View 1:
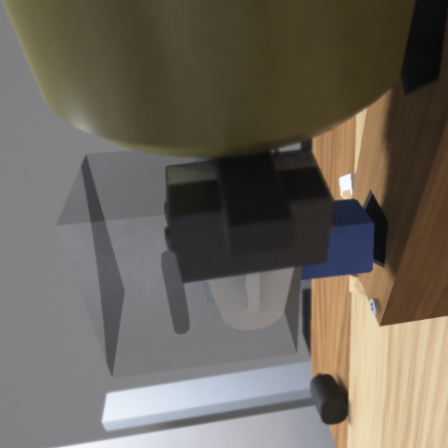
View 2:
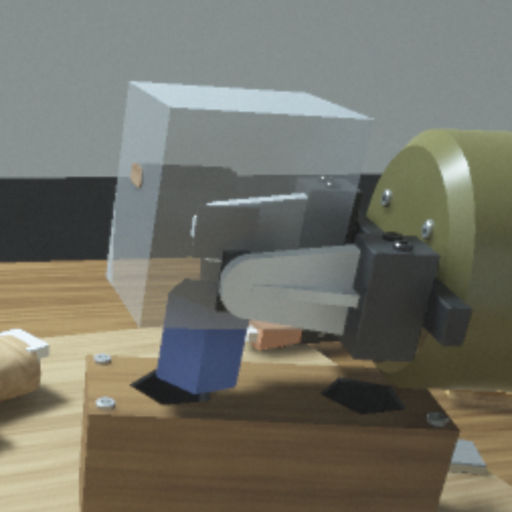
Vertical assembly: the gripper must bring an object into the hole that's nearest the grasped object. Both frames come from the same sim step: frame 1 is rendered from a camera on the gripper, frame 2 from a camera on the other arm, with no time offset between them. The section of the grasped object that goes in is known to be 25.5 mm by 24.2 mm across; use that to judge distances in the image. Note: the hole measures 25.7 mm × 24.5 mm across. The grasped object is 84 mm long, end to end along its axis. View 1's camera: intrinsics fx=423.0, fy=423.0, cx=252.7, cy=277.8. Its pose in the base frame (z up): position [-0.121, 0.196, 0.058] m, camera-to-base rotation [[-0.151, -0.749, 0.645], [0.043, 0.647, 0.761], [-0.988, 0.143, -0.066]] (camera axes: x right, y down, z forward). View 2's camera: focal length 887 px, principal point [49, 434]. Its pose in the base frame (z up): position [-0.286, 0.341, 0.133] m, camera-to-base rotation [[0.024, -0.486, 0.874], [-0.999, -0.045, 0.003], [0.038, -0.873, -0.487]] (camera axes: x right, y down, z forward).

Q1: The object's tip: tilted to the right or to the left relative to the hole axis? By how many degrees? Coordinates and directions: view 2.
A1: Left, 2°
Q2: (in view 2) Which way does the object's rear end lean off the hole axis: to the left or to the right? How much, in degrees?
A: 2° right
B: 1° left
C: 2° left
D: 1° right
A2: A
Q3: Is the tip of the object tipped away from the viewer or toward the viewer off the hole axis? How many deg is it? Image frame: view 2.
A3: Toward, 1°
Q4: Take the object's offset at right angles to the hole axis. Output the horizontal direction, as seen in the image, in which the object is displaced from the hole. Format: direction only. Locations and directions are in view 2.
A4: right
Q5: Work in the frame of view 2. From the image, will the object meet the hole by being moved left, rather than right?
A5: Yes
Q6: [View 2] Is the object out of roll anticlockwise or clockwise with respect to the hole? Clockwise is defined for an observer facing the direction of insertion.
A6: Anticlockwise
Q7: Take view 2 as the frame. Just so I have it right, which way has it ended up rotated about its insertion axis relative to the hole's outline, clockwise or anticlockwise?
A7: Anticlockwise
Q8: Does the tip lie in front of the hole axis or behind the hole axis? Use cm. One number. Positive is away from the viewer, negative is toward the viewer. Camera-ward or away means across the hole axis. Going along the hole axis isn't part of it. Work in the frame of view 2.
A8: -0.75
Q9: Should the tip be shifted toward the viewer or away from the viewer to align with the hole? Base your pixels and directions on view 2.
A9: Away
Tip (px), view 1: [361, 238]
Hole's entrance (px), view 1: [372, 230]
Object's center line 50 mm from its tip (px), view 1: [209, 254]
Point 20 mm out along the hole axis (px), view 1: [317, 238]
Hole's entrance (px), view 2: [172, 387]
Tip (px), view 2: [195, 377]
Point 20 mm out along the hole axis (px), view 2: [178, 331]
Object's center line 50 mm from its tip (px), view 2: [223, 222]
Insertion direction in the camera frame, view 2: [-0.04, 0.87, 0.49]
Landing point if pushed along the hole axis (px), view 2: [192, 399]
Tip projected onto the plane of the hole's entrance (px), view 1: [384, 235]
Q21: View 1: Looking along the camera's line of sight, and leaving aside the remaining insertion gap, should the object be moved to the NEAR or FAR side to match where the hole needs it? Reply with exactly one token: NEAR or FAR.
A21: FAR
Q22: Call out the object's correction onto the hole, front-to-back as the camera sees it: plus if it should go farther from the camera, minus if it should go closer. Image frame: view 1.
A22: +10.0 mm
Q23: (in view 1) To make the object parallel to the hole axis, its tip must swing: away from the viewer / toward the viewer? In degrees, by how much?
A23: Toward, 2°
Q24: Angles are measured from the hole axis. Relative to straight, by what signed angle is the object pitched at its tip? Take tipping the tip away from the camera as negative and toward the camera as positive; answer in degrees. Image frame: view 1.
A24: -2°
